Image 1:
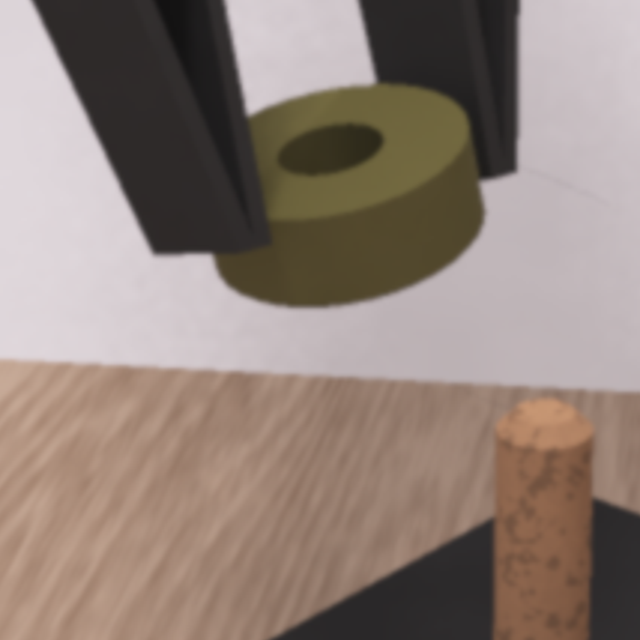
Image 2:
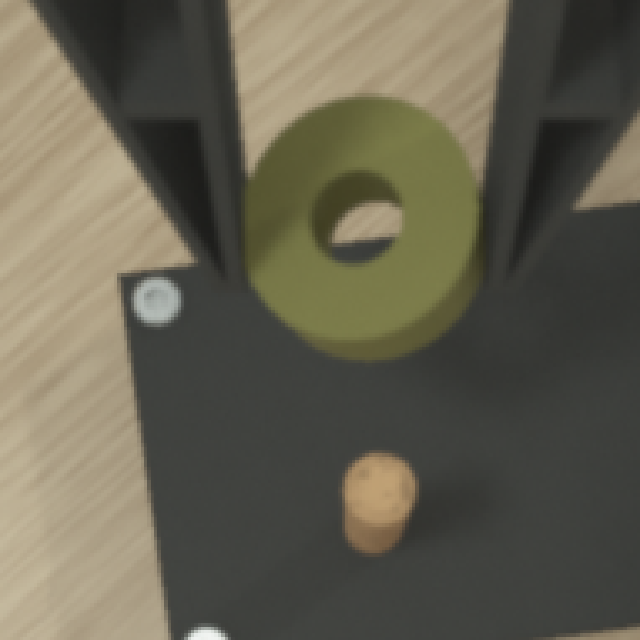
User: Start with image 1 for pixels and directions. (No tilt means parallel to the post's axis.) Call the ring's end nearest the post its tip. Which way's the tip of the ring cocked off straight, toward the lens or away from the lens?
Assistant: Away

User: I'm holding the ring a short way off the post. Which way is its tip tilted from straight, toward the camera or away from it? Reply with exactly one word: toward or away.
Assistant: away

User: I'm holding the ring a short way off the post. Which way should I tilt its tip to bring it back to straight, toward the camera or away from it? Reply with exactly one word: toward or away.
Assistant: toward

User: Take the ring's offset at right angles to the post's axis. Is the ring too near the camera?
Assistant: No

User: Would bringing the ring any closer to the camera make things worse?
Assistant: No

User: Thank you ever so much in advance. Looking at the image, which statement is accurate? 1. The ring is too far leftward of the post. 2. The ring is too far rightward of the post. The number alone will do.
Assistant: 1

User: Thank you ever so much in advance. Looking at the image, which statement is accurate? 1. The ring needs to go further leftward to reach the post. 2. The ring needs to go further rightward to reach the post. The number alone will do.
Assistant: 2

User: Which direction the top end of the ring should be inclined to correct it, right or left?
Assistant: It should be inclined to the right.

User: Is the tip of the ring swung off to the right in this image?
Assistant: Yes.
